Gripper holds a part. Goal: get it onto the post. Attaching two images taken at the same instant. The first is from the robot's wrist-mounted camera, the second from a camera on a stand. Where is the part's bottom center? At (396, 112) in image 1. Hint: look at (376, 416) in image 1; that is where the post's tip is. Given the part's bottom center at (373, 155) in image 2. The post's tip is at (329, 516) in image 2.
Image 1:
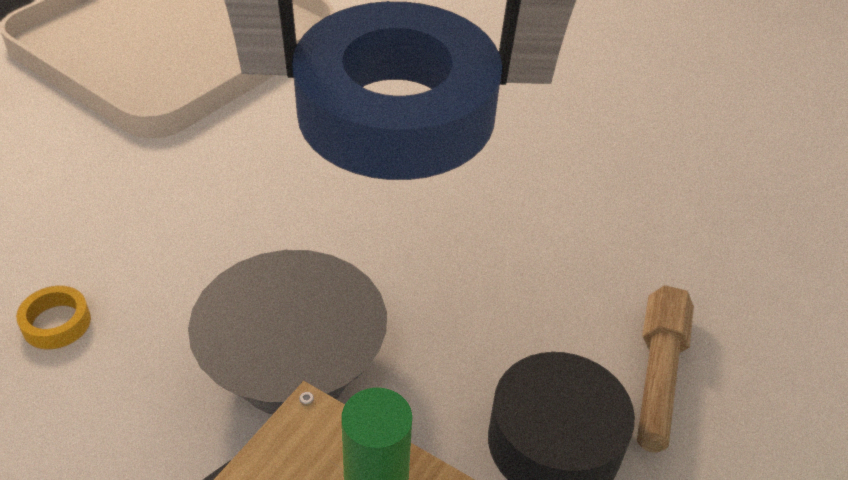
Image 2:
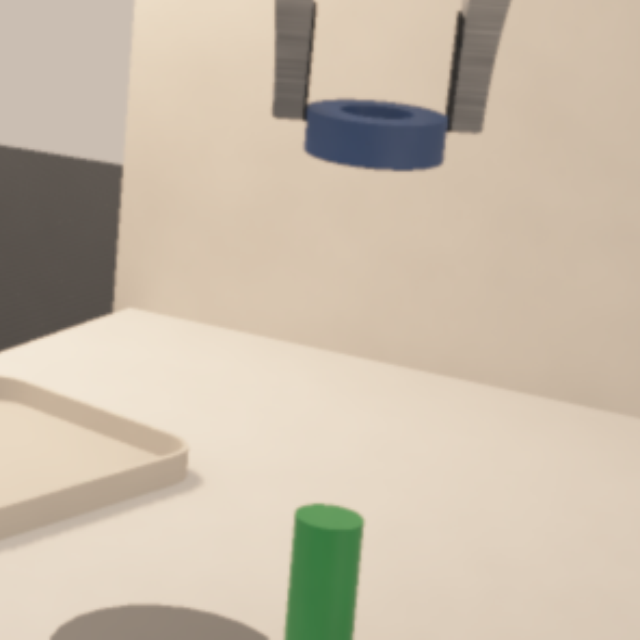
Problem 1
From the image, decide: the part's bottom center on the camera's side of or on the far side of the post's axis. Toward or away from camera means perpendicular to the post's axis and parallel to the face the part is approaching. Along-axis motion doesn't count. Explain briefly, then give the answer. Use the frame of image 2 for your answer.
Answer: Image 2: bottom at (373, 155), post at (329, 516)
Image 1: bottom at (396, 112), post at (376, 416)
Let g be the gap along the axis, d the offset away from image 2's camera, and s the offset to the right in image 2
s ≈ 2.6 mm
In image 2 it looks 82.3 mm out along the axis: 0.94 g + 0.35 d = 82.3
In image 1 it looks 48.6 mm out along the axis: 0.55 g + 0.83 d - 0.09 s = 48.6
Solving: g = 87.1 mm, d = 1.1 mm
Answer: Far side
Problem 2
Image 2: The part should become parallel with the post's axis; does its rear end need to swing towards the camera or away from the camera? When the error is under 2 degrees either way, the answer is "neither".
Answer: Away
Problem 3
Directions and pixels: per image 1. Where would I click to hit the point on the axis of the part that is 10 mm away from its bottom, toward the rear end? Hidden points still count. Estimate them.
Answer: (397, 62)
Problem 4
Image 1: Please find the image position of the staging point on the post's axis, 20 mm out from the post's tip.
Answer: (377, 364)
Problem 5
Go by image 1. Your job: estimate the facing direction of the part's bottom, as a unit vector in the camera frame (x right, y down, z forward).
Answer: [-0.04, 0.66, 0.75]
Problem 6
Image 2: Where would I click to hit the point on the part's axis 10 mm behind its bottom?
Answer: (377, 113)
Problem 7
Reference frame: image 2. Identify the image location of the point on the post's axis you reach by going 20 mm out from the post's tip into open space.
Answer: (336, 435)
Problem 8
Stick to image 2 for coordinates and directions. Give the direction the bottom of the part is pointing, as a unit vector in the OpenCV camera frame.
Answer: [-0.06, 0.98, 0.19]
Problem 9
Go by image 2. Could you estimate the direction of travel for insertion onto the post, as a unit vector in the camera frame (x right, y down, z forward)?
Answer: [-0.06, 0.99, 0.13]
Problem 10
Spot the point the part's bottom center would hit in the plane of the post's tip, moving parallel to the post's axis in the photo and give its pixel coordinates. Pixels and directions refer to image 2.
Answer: (340, 516)
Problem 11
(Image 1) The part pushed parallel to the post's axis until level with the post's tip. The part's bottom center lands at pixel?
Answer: (388, 415)
